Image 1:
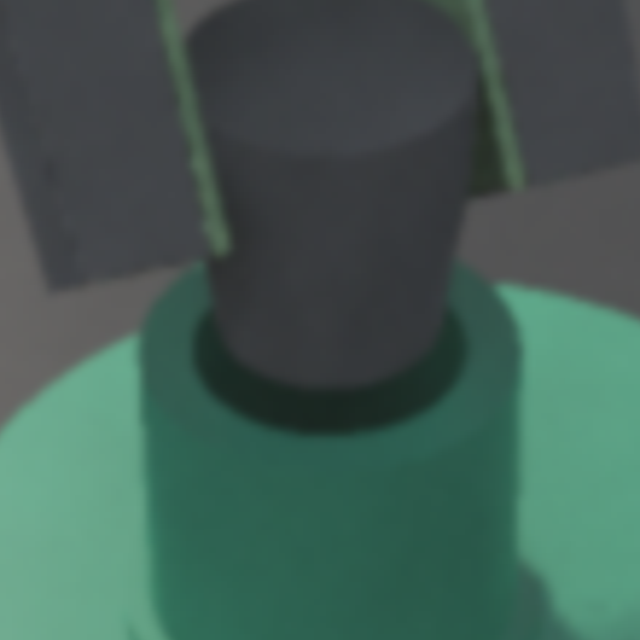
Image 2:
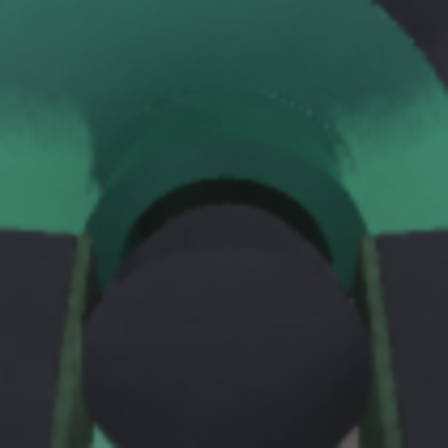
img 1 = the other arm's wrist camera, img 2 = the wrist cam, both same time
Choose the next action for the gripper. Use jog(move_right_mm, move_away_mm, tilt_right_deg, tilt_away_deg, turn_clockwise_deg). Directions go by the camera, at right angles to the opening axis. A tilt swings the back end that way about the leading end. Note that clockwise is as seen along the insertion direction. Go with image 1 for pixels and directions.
jog(0.0, 0.1, 0, 0, 0)
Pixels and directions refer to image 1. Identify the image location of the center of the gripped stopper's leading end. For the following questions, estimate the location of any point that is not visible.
(329, 315)
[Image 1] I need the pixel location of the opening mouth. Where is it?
(329, 346)
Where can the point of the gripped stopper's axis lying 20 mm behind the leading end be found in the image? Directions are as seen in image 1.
(326, 98)
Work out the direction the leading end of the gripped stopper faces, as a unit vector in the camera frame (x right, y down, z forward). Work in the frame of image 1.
[0.08, 0.79, 0.61]
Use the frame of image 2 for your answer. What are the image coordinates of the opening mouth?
(225, 273)
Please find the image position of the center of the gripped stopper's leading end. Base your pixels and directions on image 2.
(225, 282)
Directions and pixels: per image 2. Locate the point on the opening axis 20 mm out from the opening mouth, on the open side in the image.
(225, 346)
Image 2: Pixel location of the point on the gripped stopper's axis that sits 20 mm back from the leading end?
(225, 359)
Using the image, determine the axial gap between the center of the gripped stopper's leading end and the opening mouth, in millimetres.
3.0 mm
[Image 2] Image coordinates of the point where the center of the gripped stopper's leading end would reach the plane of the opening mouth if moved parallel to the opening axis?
(225, 273)
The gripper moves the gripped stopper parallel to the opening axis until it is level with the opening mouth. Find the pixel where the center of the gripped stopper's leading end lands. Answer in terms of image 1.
(329, 347)
